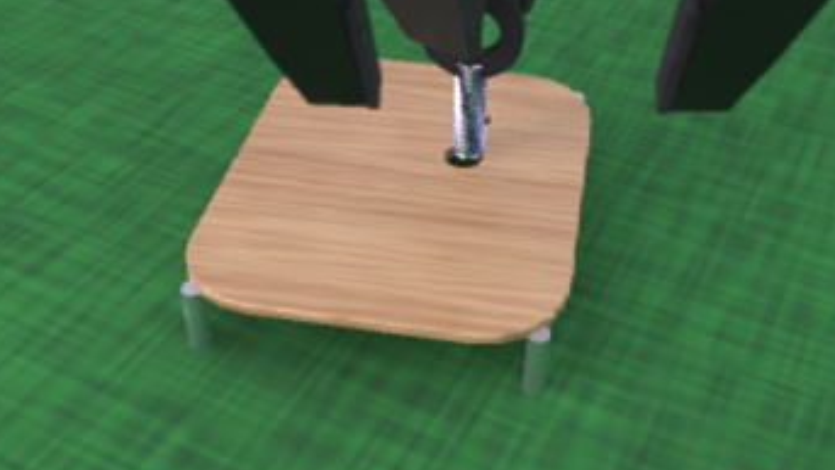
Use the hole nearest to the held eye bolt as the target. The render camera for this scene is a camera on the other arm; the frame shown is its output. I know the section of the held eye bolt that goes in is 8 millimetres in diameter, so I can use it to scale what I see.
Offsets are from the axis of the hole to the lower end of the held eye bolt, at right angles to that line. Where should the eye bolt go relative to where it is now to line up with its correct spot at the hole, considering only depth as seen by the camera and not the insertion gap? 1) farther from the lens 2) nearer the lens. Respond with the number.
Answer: 2
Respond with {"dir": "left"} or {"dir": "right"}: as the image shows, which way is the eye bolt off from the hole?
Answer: {"dir": "right"}
